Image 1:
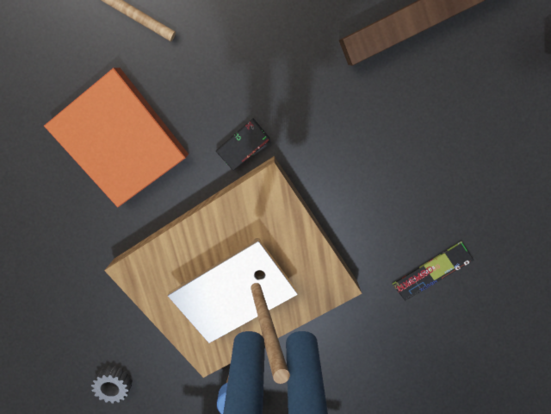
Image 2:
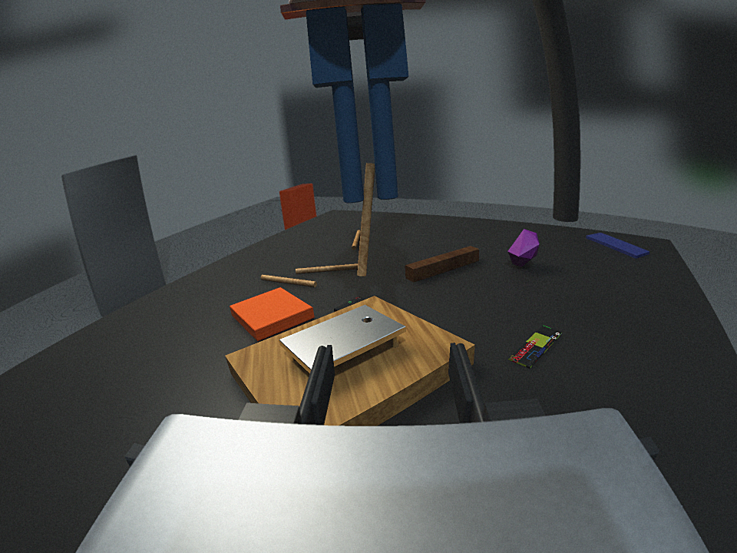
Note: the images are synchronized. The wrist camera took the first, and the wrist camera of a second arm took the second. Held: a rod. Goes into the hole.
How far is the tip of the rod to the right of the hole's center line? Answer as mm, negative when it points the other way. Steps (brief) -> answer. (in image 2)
Leading end at (361,275), hole at (367,319)
Gap along the axis ≈ 29.1 mm
Pushed straight in, it lands at (365,313)
Its miss has a component of 1.4 px to the left
Scale that way ≈ 1.44 px/mm
Offset = 1.4 / 1.44 = 1.0 mm
So: -1.0
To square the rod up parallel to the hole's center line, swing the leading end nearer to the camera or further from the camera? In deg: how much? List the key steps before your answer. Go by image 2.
If it were straight, the rod would be seen about 68° from end-on
It's seen about 75° from end-on
Its back end leans 75 - 68 = 7° further from the camera, so its leading end points nearer to the camera
So: further, 7°
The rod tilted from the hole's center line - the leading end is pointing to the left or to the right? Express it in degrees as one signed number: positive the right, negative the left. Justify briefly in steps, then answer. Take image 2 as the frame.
Leading end at (361,275)
50 mm back along its center line: (367,200)
If it were straight, that would be at (354,202)
The difference has a component of 13.5 px to the right
At about 1.56 px/mm, that's 13.5 / 1.56 = 8.7 mm
Its back end leans asin(8.7 / 50) = 10° that way, so its leading end points to the left
So: -10
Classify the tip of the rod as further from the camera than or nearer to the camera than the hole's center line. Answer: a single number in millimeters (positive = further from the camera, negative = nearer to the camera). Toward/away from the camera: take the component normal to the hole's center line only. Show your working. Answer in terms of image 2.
Image 2: leading end at (361,275), hole at (367,319)
Image 1: leading end at (255,287), hole at (259,275)
Let g be the gap along the axis, d the offset away from image 2's camera, and s the offset to the right in image 2
s ≈ -1.0 mm
In image 2 it looks 30.1 mm out along the axis: 0.87 g + 0.49 d = 30.1
In image 1 it looks 6.8 mm out along the axis: 0.51 g - 0.86 d - 0.05 s = 6.8
Solving: g = 29.2 mm, d = 9.5 mm
So: 9.5
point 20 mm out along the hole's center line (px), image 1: (258,293)
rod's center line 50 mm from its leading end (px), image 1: (270,338)
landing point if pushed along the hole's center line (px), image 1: (258,261)
